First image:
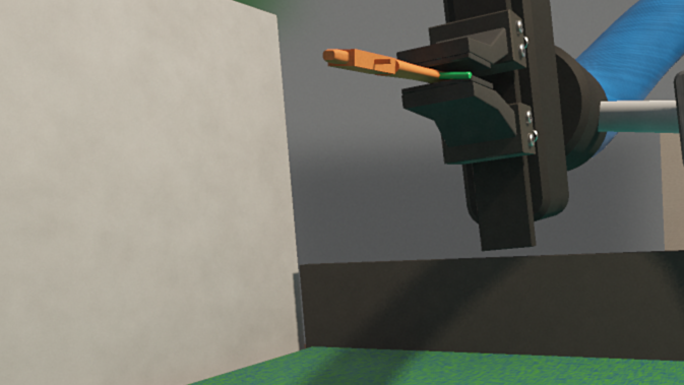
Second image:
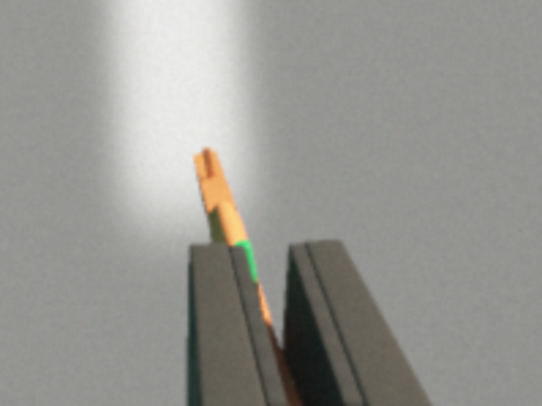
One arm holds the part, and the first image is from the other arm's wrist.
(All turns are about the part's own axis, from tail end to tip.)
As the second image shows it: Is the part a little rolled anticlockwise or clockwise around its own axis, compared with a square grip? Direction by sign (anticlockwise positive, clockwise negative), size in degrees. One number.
11
